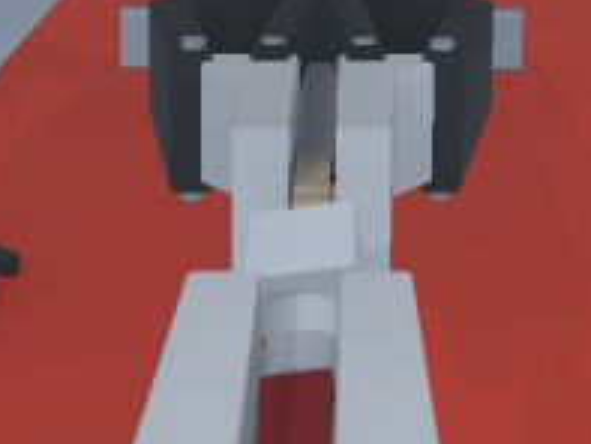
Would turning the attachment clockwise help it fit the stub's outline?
Yes.

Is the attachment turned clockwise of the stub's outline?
No.

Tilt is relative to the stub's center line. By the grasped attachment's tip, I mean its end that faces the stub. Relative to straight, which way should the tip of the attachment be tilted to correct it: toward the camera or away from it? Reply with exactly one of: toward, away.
away

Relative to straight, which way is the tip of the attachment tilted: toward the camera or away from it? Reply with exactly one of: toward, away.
toward

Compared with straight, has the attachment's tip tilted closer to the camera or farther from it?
Closer to the camera.

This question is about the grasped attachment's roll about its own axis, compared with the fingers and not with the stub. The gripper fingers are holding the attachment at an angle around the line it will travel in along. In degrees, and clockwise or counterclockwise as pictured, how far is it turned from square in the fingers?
9 degrees, counterclockwise

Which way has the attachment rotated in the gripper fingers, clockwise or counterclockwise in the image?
Counterclockwise

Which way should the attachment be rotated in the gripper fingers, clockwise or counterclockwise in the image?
Clockwise

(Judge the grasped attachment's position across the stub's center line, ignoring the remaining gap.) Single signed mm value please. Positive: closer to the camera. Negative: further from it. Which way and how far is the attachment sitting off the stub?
1.9

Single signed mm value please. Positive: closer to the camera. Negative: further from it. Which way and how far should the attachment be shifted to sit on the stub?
-1.9
